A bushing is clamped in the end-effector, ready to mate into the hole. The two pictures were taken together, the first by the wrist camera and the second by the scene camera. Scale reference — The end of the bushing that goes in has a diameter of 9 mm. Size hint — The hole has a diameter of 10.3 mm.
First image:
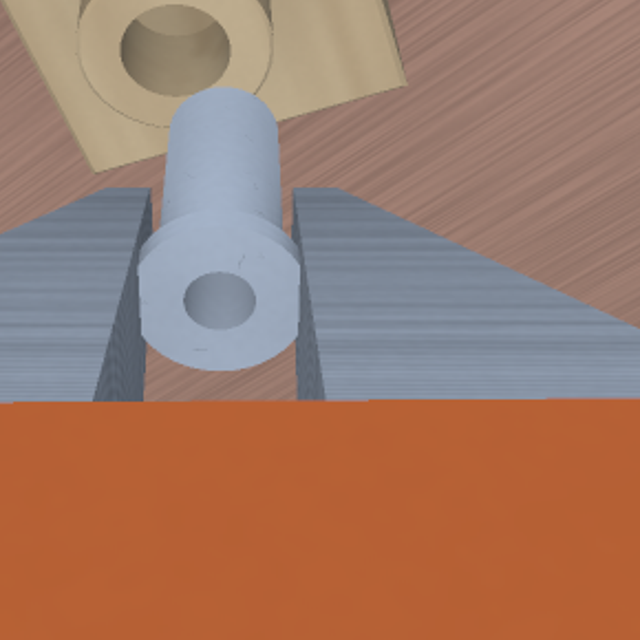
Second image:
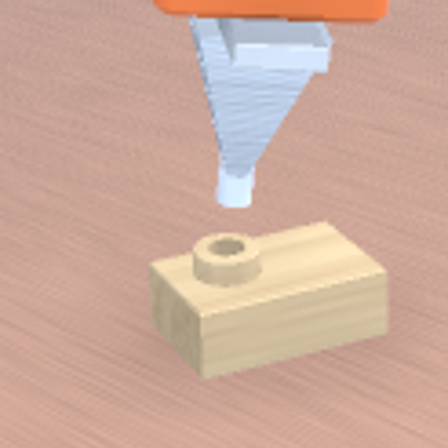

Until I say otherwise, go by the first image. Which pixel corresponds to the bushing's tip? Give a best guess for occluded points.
(223, 135)
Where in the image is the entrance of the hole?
(175, 51)
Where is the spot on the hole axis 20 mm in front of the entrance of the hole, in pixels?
(173, 188)
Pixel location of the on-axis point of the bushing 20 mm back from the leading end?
(220, 277)
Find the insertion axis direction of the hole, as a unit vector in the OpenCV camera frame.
[-0.06, -0.63, 0.77]
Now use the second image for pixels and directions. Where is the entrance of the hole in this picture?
(226, 247)
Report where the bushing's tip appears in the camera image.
(233, 201)
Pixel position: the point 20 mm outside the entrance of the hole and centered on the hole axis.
(223, 180)
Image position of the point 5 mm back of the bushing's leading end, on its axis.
(235, 183)
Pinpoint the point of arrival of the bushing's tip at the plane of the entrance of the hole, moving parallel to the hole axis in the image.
(235, 253)
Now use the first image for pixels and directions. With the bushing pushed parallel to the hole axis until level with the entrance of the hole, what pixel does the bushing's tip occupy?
(219, 32)
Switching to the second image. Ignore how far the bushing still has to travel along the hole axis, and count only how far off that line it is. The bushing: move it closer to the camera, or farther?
Farther
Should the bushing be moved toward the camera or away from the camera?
away from the camera
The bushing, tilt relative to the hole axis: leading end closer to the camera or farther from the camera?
closer
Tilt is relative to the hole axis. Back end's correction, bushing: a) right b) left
b
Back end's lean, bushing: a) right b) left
a
